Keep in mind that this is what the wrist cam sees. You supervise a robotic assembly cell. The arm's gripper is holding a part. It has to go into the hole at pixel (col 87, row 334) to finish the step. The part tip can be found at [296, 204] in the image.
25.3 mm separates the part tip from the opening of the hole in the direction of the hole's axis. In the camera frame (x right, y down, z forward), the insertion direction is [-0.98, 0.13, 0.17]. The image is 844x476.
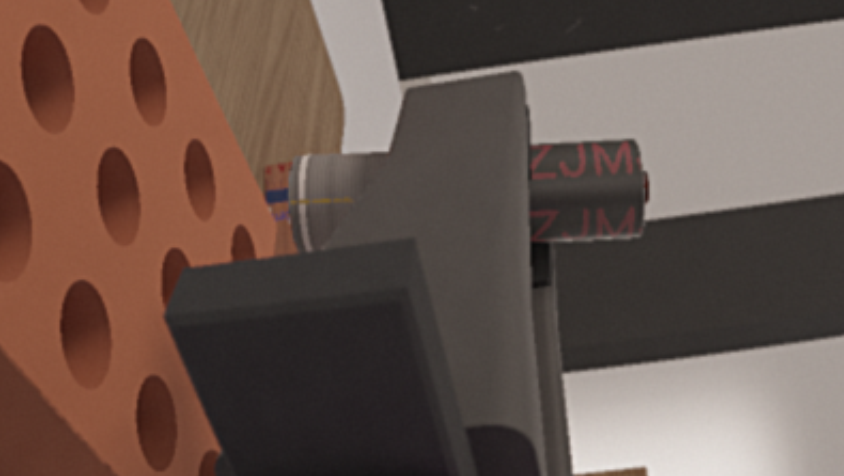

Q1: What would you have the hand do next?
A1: Swing the part's rear end 4° toward the top of the picture and 6° nearer to the camera, pivoting on its leading end. Shift the part 14.9 mm toward the bottom of the picture and 21.8 mm nearer to the camera. Then guide it straight in.
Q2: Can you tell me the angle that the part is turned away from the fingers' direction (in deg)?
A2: 93
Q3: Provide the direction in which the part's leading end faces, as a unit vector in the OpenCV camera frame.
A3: [-1.00, 0.05, 0.07]
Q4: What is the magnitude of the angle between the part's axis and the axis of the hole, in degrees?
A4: 8
